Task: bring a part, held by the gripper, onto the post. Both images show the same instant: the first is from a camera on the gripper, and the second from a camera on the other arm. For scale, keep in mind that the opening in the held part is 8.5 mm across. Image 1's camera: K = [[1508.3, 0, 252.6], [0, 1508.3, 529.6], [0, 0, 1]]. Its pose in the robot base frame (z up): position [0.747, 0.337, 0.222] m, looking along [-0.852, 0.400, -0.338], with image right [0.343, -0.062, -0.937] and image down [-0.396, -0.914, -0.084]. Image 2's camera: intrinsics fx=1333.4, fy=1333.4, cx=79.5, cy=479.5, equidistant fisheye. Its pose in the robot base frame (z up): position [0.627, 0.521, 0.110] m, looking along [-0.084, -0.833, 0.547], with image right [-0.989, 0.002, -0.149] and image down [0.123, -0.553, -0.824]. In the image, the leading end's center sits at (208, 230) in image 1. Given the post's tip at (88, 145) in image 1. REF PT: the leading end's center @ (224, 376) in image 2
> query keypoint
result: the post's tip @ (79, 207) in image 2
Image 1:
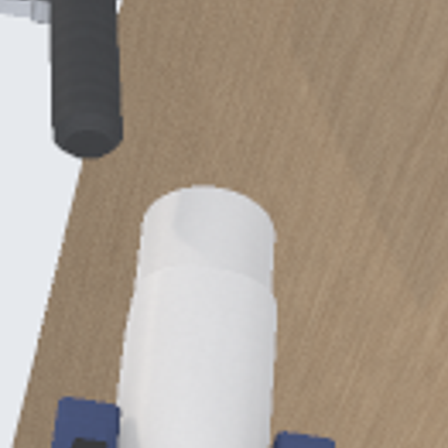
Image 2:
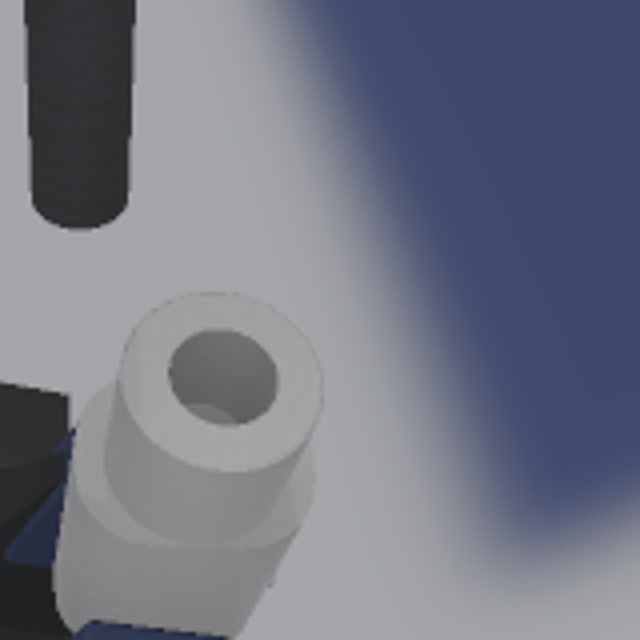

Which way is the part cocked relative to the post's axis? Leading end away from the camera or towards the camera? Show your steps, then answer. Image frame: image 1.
If it were straight, the part would be seen about 55° from end-on
It's seen about 50° from end-on
Its tail end leans 55 - 50 = 5° towards the camera, so its leading end points away from the camera
=> Away
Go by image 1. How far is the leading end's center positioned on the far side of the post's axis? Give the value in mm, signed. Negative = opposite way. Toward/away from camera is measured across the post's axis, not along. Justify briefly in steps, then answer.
Image 1: leading end at (208, 230), post at (88, 145)
Image 2: leading end at (224, 376), post at (79, 207)
Let g be the gap along the axis, d the offset away from image 1's camera, and s the offset to the right in image 1
s ≈ 13.2 mm
In image 1 it looks 10.0 mm out along the axis: 0.79 g + 0.61 d - 0.03 s = 10.0
In image 2 it looks 10.9 mm across the axis (right is positive): 0.98 d - 0.17 s = 10.9
Solving: g = 2.8 mm, d = 13.4 mm
=> 13.4
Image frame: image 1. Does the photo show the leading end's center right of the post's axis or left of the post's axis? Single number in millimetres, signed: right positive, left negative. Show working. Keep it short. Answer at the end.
Leading end at (208, 230), post at (88, 145)
Gap along the axis ≈ 2.7 mm
Pushed straight on, it lands at (207, 211)
Its miss has a component of 115.2 px right
Scale that way ≈ 8.69 px/mm
Offset = 115.2 / 8.69 = 13.3 mm
=> 13.3
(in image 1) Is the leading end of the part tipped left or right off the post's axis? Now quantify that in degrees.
Right, 8 degrees
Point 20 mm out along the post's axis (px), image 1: (93, 299)
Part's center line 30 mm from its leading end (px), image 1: (189, 442)
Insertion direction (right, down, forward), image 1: [-0.07, -0.92, 0.40]
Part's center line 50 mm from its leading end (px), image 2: (144, 606)
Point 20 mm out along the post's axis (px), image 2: (79, 363)
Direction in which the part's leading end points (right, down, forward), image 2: [0.08, -0.43, -0.90]
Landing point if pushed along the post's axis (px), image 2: (227, 353)
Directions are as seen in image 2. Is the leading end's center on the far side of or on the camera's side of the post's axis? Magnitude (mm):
Camera's side, 14.5 mm
